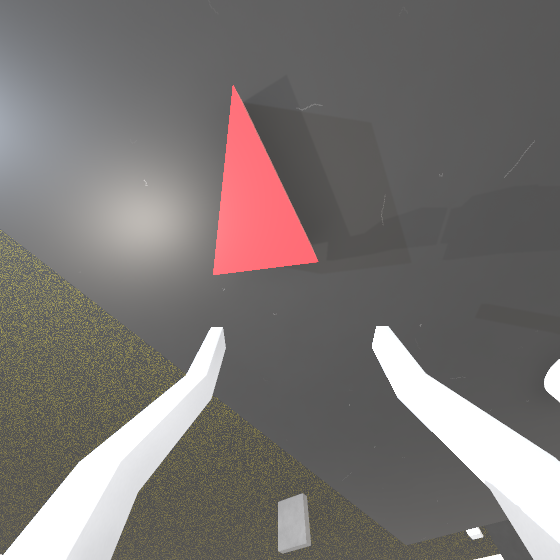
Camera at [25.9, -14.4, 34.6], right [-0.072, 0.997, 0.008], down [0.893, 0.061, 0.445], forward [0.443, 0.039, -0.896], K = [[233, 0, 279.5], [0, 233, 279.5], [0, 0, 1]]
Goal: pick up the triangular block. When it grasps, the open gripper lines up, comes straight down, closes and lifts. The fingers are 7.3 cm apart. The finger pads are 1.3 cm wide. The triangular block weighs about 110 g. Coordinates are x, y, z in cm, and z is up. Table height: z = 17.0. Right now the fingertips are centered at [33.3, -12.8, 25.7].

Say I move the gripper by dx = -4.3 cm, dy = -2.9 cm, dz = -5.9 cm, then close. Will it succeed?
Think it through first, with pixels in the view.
Open fingertips: [194, 219] and [310, 219]
Their height above the table: 2.8 cm
Way in: clear.
The fingers overlap it by 0.8 cm from their tips.
Width at the pads: 5.1 cm
Once gripped, the pads press on it about 20° from head-on.
Weight: about 110 g
Center of mass: [258, 214], 0.2 cm horizontally from the middle of where it's gripped
The pads can hold that.
Answer: Yes.
